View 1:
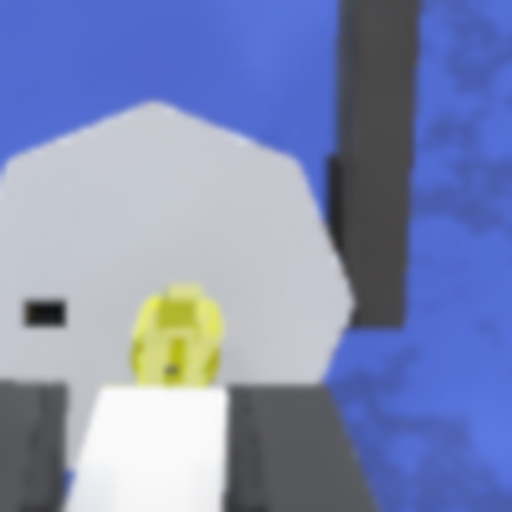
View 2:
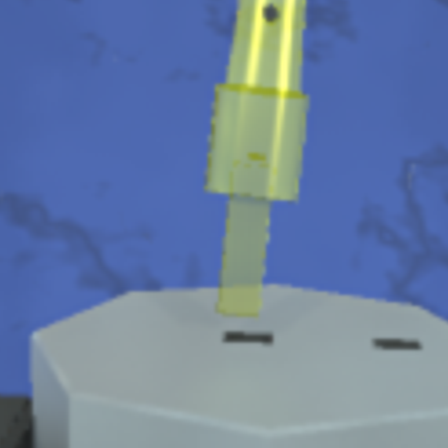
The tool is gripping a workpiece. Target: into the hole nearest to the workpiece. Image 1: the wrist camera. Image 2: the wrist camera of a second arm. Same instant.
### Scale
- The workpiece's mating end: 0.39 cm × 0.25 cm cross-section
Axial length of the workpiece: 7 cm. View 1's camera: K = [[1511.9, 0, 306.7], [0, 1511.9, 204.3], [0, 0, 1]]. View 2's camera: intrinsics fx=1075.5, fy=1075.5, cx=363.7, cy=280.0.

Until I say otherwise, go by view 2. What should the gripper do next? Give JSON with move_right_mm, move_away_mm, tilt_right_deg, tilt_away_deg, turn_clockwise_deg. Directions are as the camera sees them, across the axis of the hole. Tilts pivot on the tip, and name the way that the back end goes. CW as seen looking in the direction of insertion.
{"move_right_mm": 1.1, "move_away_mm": 2.6, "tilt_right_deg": -4, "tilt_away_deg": -11, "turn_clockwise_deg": -2}
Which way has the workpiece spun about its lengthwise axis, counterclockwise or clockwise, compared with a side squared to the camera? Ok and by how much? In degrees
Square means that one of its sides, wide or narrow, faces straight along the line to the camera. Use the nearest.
Unclear from this view: somewhere between 30° clockwise and 12° counterclockwise. A closer look or another angle would help.
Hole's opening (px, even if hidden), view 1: (176, 313)
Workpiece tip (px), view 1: (185, 293)
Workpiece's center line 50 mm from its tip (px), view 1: (156, 475)
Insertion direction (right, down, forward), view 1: [-0.09, -0.06, 0.99]
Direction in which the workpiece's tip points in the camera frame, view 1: [-0.03, -0.24, 0.97]
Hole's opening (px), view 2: (248, 337)
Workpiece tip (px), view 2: (237, 314)
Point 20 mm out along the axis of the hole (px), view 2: (256, 137)
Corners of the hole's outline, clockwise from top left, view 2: (226, 332), (270, 334), (270, 343), (224, 341)
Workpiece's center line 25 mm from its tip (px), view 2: (266, 56)
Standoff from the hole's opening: 3 mm
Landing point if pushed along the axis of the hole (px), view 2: (236, 344)
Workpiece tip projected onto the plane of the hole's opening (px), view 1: (185, 290)
